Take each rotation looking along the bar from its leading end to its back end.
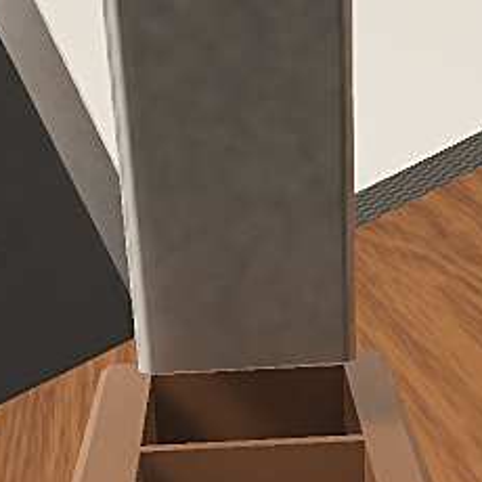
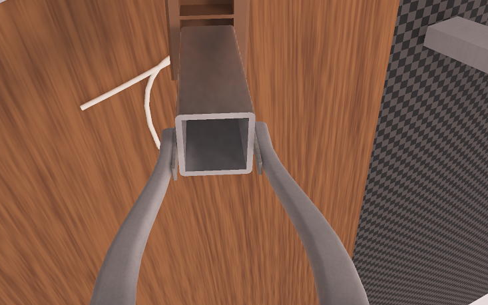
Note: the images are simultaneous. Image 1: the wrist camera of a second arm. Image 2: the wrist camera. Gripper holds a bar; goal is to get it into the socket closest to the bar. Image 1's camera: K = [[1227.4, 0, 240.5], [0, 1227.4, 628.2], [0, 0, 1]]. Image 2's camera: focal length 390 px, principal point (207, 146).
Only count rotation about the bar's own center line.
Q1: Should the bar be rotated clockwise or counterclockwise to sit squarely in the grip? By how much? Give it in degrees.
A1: Clockwise, 3°
